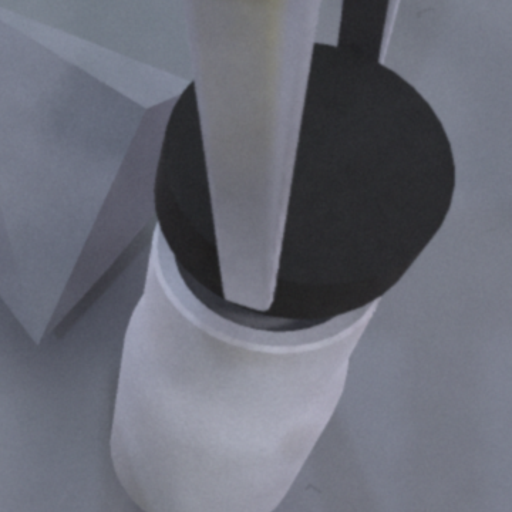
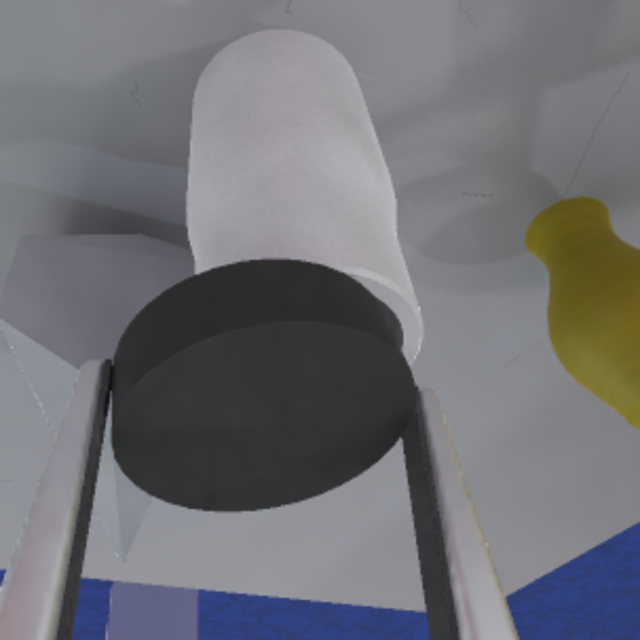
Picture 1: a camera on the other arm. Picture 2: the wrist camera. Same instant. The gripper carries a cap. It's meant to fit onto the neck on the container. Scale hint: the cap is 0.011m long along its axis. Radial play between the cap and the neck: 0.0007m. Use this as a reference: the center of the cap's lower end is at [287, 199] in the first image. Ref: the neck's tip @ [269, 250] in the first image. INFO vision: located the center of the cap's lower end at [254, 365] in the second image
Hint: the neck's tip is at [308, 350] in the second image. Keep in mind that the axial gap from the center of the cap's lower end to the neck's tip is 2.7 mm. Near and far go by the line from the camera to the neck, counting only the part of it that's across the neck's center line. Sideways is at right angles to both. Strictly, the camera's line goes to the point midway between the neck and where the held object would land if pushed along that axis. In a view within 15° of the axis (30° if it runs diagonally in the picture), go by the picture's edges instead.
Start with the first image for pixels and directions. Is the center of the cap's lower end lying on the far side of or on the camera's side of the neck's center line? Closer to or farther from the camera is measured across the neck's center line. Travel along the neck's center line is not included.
far side
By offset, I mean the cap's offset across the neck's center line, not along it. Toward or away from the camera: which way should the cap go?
Toward the camera
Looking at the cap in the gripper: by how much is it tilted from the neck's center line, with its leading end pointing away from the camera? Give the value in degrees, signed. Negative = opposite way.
7
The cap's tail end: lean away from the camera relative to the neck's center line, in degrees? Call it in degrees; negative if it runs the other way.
-7
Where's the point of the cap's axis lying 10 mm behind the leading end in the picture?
[305, 162]
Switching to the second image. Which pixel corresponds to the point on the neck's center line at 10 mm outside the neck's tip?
[316, 407]
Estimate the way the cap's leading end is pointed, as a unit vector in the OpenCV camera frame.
[-0.17, -0.64, 0.75]
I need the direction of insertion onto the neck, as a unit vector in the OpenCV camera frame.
[-0.05, -0.69, 0.73]
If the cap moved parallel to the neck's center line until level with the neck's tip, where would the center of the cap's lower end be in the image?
[254, 350]
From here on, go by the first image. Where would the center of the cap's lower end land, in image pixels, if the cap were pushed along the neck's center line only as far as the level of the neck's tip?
[283, 210]
